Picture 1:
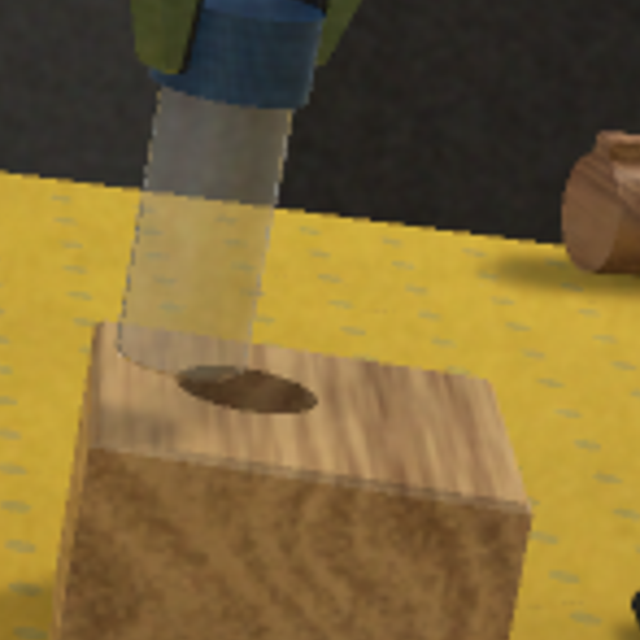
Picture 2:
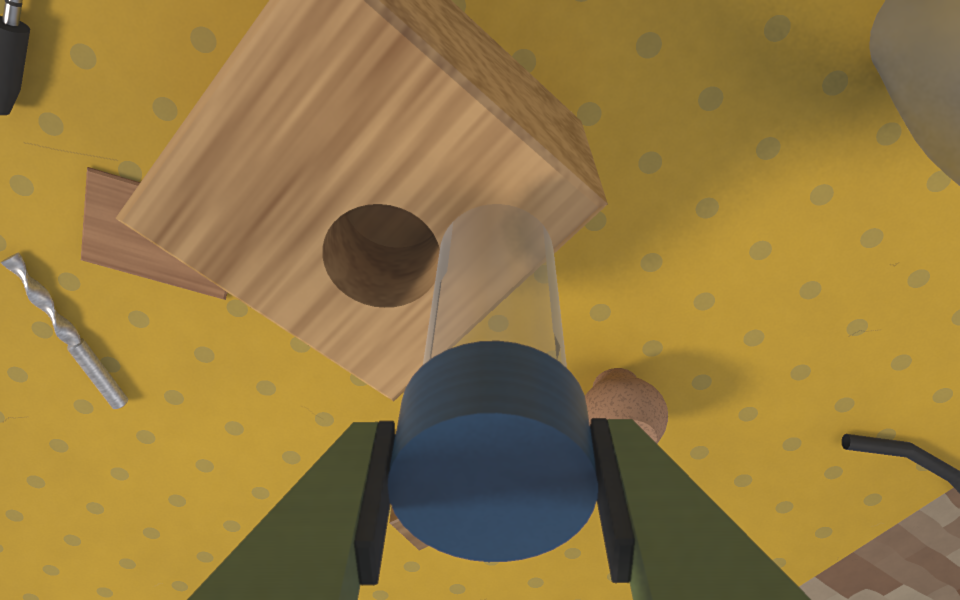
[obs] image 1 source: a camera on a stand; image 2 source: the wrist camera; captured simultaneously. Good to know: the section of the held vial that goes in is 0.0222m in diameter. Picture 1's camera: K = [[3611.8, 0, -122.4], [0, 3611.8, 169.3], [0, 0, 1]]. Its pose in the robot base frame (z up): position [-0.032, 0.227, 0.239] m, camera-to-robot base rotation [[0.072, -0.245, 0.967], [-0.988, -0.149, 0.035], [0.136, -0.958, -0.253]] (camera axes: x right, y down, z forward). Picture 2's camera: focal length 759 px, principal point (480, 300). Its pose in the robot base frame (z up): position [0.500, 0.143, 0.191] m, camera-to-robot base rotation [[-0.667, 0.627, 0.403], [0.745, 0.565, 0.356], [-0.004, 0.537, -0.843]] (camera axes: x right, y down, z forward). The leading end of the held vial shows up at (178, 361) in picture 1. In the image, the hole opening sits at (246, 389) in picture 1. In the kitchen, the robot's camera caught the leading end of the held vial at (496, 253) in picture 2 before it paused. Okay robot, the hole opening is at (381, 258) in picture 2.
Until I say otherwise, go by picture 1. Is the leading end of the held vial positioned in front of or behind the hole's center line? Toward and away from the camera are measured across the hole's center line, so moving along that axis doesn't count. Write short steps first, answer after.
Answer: Picture 1: leading end at (178, 361), hole at (246, 389)
Picture 2: leading end at (496, 253), hole at (381, 258)
Let g be the gap along the axis, d the offset away from picture 1's camera, and s the offset to the right in picture 1
s ≈ -12.1 mm
In picture 1 it looks 2.7 mm out along the axis: 0.96 g + 0.3 d = 2.7
In picture 2 it looks -6.0 mm out along the axis: 0.5 g + 0.74 d - 0.44 s = -6.0
Solving: g = 9.6 mm, d = -21.8 mm
Answer: in front
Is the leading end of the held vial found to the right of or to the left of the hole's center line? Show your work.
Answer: Leading end at (178, 361), hole at (246, 389)
Gap along the axis ≈ 9.6 mm
Pushed straight in, it lands at (170, 414)
Its miss has a component of 70.8 px to the left
Scale that way ≈ 5.84 px/mm
Offset = 70.8 / 5.84 = 12.1 mm
Answer: left
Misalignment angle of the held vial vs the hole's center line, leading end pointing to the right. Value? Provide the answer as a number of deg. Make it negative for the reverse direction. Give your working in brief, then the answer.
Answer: Leading end at (178, 361)
50 mm back along its center line: (231, 75)
If it were straight, that would be at (226, 75)
The difference has a component of 4.6 px to the right
At about 6.08 px/mm, that's 4.6 / 6.08 = 0.8 mm
Its back end leans asin(0.8 / 50) = 1° that way, so its leading end points to the left
Answer: -1
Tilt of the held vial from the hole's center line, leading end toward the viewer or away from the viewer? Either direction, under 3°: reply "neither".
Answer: neither
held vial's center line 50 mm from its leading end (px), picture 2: (493, 426)
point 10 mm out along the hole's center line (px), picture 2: (376, 282)
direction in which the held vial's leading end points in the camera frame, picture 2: [0.03, -0.54, 0.84]
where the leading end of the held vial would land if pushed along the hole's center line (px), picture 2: (495, 230)
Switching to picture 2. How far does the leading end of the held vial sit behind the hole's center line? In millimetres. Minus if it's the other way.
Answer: -9.4
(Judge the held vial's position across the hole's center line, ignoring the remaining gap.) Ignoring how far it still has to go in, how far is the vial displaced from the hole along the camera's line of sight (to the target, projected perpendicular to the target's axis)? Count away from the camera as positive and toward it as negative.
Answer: -9.4 mm
